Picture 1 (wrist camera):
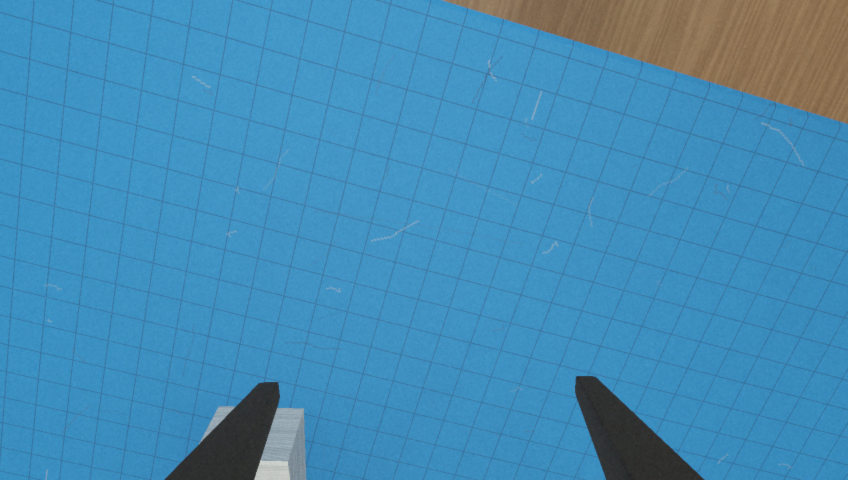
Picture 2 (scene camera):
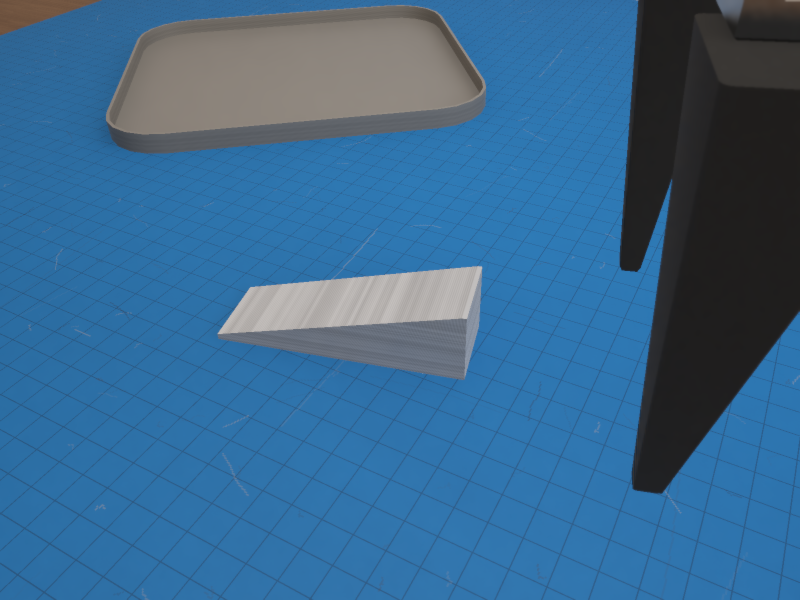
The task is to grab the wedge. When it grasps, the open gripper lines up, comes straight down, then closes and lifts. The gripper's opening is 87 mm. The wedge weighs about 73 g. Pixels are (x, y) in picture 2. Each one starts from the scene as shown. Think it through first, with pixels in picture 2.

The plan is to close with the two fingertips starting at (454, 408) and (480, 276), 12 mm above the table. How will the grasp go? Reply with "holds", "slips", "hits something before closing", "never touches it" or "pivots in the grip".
Way in: clear.
The fingers overlap it by 23 mm from their tips.
Width at the pads: 36 mm
Once gripped, the pads press on it head-on.
Weight: about 73 g
Center of mass: (381, 318), 41 mm horizontally from the middle of where it's gripped
The pads can hold that.
Answer: holds

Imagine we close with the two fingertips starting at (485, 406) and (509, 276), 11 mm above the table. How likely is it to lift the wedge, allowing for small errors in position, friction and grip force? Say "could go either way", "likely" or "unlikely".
Way in: clear.
Between the pads: nothing. They close 7 mm to the side of it.
Answer: unlikely

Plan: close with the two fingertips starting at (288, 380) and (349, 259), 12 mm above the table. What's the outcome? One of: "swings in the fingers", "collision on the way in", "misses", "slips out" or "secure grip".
Way in: clear.
The fingers overlap it by 5 mm from their tips.
Width at the pads: 35 mm
Once gripped, the pads press on it head-on.
Weight: about 73 g
Center of mass: (381, 318), 27 mm horizontally from the middle of where it's gripped
The pads can hold that.
Answer: secure grip
